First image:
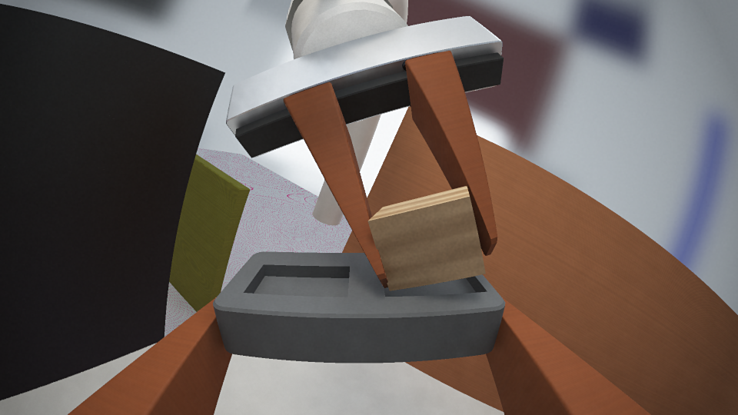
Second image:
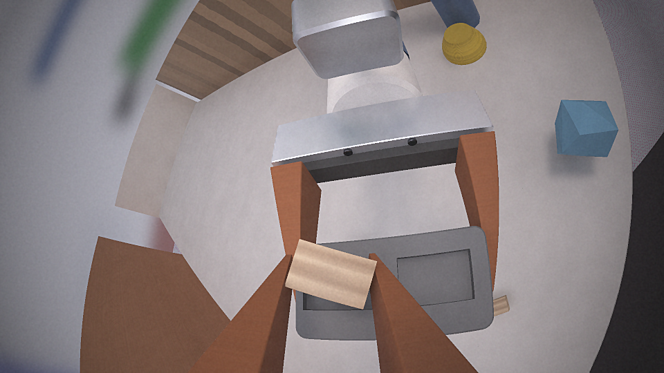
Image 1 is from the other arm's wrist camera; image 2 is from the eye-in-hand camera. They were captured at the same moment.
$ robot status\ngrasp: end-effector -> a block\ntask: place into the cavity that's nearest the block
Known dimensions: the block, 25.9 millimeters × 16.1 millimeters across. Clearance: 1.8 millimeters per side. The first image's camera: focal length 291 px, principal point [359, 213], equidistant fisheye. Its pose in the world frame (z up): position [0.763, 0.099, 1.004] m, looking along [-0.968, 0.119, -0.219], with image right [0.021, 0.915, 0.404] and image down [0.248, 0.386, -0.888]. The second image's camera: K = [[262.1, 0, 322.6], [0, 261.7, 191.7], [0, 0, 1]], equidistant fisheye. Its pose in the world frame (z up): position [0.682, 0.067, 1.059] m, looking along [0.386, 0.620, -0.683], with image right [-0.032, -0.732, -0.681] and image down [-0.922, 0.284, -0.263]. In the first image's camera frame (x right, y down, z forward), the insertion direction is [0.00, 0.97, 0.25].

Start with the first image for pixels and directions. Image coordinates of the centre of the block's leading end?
[438, 270]

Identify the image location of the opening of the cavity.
[430, 278]

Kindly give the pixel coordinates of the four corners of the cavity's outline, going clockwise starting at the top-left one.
[380, 266], [465, 264], [487, 291], [385, 296]

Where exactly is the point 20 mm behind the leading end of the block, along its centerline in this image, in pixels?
[421, 202]

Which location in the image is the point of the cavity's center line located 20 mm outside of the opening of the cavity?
[436, 215]

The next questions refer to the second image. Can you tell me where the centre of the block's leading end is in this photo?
[330, 273]

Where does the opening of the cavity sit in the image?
[336, 286]

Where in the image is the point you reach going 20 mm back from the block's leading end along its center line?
[330, 274]

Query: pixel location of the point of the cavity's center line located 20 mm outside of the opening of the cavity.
[319, 285]

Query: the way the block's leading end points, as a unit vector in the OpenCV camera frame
[0.03, 0.29, 0.96]

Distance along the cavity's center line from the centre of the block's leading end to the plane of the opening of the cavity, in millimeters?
5.2 mm

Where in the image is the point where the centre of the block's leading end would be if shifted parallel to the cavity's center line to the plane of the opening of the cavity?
[334, 274]

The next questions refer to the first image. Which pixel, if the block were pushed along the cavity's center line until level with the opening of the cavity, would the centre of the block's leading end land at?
[436, 286]

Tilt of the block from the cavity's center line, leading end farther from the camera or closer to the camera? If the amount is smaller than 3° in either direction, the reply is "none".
none

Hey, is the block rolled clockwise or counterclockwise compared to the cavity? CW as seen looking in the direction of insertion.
clockwise

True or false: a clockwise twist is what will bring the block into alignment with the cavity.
False

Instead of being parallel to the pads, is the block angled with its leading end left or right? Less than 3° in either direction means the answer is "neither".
neither

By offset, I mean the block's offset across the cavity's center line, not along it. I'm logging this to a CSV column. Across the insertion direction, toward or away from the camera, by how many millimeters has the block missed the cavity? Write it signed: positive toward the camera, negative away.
4.6

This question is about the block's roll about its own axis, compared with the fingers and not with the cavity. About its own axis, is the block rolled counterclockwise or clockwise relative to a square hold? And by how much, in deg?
clockwise, 17°

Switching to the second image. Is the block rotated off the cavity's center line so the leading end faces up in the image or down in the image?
up

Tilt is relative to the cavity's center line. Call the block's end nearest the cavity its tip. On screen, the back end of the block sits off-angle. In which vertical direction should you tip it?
Up
